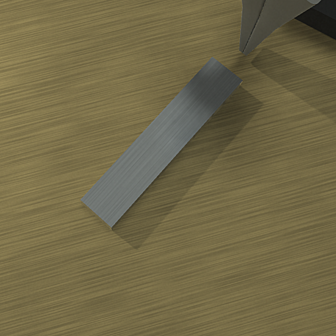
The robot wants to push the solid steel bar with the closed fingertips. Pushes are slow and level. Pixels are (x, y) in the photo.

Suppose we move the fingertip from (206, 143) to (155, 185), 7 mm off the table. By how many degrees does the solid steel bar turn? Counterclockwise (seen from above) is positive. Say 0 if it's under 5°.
0
